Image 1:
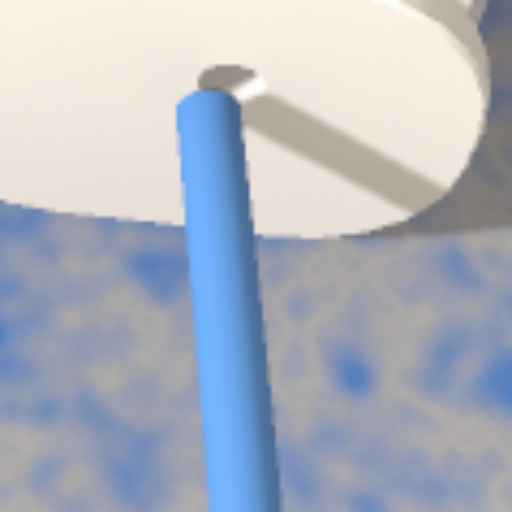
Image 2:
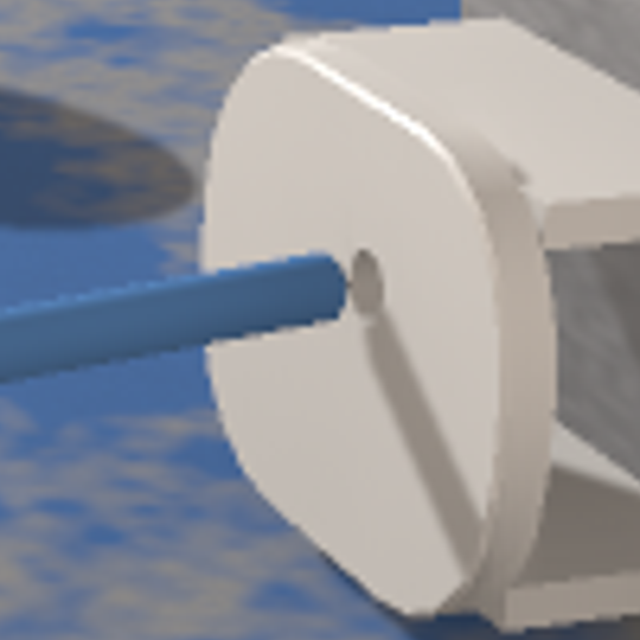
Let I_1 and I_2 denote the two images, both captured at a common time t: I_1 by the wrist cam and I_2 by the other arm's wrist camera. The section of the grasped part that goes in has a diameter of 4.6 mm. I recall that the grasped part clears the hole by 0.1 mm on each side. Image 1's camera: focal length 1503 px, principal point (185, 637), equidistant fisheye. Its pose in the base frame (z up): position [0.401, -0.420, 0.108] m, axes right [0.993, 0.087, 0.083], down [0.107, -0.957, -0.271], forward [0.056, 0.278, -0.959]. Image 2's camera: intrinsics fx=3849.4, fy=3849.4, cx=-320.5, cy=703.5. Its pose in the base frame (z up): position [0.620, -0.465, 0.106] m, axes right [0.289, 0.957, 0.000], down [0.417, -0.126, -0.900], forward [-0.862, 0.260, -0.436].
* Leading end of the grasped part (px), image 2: (331, 285)

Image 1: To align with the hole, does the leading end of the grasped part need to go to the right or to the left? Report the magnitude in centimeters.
Right, 0.16 cm

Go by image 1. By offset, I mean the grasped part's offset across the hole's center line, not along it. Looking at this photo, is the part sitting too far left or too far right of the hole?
It's sitting too far left.
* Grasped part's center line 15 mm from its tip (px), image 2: (135, 321)
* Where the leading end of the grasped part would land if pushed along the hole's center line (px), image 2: (355, 283)
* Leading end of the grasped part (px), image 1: (207, 103)

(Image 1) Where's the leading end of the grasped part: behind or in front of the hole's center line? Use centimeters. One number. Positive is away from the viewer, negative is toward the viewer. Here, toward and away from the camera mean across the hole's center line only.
+0.02
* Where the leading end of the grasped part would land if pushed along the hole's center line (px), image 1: (209, 84)
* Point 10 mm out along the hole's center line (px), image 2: (224, 302)
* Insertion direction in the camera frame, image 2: [0.96, -0.13, 0.26]
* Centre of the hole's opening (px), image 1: (231, 85)
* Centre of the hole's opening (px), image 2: (366, 287)
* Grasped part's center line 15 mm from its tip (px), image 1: (225, 288)

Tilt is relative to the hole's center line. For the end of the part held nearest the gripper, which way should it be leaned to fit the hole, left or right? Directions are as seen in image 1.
left

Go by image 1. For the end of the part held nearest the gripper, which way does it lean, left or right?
right
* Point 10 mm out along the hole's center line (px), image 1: (220, 201)
